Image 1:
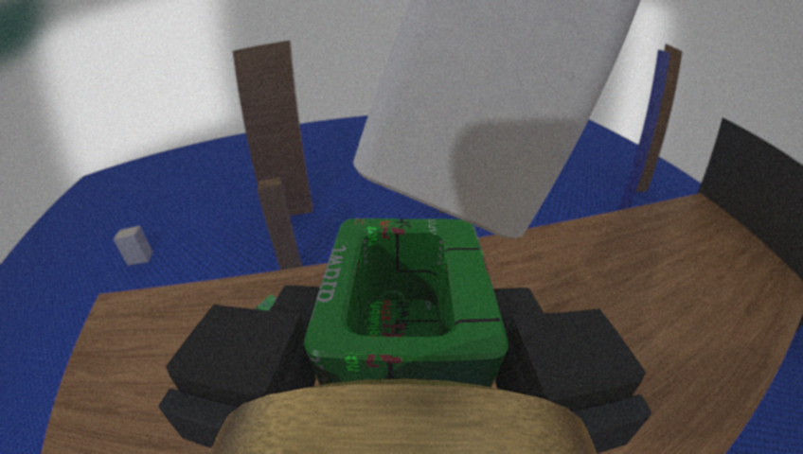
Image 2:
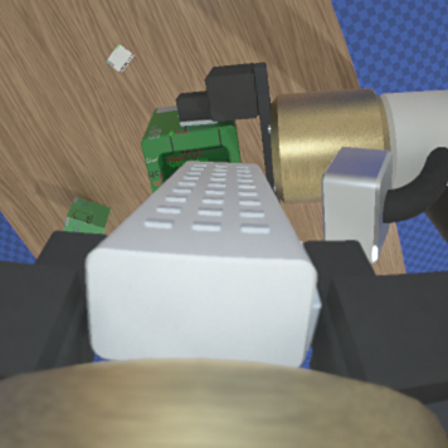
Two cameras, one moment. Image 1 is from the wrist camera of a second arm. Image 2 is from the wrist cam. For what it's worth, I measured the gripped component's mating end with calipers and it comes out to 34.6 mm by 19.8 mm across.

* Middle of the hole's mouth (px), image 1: [401, 271]
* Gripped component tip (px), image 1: [447, 161]
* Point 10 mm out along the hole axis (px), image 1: [401, 237]
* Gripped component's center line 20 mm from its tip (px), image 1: [502, 35]
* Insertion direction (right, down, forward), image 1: [0.00, 0.85, 0.53]
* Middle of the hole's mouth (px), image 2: [195, 169]
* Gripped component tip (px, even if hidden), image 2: [221, 184]
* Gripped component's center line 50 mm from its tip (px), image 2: [217, 207]
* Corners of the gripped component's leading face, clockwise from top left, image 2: [184, 162], [259, 165], [257, 206], [183, 202]
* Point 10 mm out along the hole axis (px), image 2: [194, 178]
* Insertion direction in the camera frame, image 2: [0.02, -0.40, 0.92]
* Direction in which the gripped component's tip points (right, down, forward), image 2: [0.07, -0.07, 1.00]
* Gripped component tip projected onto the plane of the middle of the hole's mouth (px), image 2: [219, 153]
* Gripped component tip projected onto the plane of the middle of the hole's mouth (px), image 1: [434, 316]
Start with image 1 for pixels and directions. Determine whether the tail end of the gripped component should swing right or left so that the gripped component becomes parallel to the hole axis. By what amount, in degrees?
Left, 20°
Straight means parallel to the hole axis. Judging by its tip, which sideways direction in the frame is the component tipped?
Left
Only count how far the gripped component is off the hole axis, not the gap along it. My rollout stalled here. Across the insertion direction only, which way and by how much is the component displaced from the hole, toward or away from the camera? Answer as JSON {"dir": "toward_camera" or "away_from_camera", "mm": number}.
{"dir": "toward_camera", "mm": 14.0}
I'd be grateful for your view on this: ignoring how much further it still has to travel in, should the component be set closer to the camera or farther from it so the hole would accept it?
farther
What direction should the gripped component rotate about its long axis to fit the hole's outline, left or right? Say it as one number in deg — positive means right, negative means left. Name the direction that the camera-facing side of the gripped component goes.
10
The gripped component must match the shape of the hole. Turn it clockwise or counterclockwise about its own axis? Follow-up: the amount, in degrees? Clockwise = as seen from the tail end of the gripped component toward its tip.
Counterclockwise, 10°
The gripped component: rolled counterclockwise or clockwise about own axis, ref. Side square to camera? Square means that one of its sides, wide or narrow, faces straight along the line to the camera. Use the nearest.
Counterclockwise
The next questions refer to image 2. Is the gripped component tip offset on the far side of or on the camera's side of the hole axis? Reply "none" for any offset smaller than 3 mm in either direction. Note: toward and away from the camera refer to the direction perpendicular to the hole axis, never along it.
Camera's side
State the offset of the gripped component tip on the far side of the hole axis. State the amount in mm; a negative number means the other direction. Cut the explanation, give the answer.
-9.4
